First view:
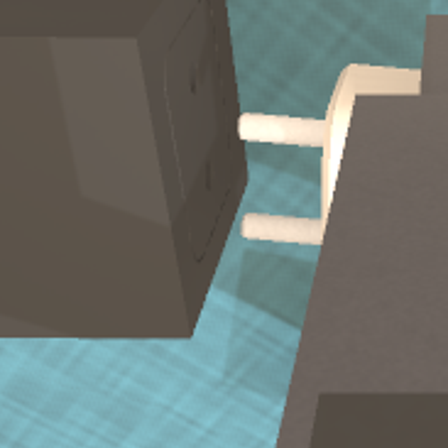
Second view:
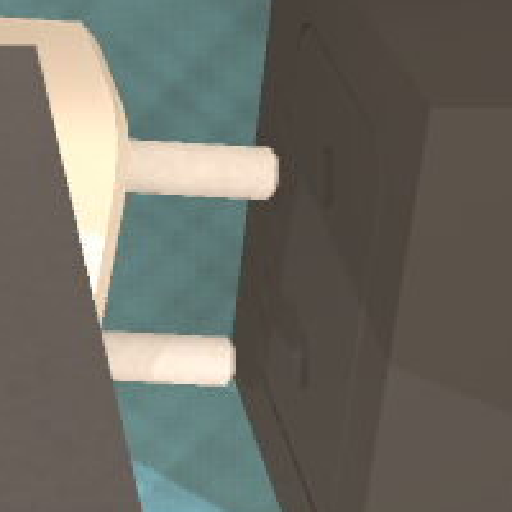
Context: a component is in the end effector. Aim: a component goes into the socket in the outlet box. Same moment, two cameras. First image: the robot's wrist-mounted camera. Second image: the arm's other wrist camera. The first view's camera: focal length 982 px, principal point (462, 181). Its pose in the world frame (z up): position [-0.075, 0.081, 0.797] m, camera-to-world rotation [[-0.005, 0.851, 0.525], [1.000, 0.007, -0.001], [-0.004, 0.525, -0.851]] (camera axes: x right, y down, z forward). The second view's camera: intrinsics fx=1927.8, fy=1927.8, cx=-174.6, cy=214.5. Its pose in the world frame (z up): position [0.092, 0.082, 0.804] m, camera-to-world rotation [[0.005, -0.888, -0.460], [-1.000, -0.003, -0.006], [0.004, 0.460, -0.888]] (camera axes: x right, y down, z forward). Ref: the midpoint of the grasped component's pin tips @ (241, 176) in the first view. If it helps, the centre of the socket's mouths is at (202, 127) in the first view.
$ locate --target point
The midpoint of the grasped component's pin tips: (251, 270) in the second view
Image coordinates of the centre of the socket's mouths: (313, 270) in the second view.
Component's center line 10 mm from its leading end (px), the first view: (301, 182)
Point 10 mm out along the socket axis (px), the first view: (260, 128)
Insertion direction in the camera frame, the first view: [-1.00, -0.01, 0.00]
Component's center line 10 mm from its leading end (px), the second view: (137, 264)
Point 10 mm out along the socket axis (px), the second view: (204, 270)
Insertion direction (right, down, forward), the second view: [1.00, 0.00, 0.01]
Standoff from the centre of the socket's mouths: 8 mm
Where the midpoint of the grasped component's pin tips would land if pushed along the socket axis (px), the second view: (342, 270)
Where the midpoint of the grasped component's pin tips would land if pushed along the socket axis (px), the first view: (194, 176)
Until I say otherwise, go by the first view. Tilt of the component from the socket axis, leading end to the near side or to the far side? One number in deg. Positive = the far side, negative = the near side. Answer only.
0
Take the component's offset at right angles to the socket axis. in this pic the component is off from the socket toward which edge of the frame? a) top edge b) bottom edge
b
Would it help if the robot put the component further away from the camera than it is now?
Yes
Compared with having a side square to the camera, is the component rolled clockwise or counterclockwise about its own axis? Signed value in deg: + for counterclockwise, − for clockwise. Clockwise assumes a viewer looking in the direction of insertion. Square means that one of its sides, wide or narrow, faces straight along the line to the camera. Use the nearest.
30
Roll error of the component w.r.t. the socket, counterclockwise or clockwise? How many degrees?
Clockwise, 2°
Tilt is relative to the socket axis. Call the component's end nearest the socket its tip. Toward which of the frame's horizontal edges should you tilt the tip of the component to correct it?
Toward the bottom edge
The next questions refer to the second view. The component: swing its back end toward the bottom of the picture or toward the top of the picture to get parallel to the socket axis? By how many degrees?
Down, 3°
